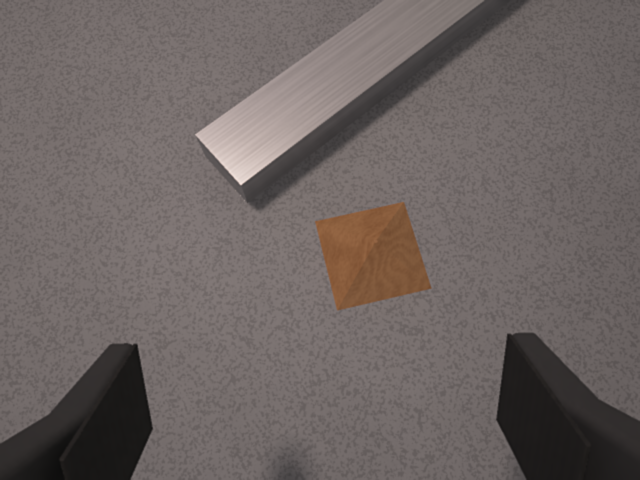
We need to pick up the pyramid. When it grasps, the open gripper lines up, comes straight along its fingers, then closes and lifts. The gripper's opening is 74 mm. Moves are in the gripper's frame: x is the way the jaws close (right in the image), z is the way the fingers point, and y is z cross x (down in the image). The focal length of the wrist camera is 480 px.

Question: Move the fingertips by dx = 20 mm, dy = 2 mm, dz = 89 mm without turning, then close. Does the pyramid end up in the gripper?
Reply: No.

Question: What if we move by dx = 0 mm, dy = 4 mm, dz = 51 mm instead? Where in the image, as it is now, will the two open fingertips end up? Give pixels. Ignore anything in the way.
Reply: (202, 292) and (439, 286)

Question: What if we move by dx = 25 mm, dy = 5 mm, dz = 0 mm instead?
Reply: (266, 405) and (615, 396)

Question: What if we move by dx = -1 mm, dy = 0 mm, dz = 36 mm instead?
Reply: (184, 305) and (450, 298)

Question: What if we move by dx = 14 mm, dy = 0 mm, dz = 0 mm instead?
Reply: (213, 385) and (568, 376)

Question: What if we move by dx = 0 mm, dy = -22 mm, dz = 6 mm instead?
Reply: (139, 278) and (501, 268)

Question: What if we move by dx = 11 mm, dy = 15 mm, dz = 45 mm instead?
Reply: (238, 334) and (479, 327)
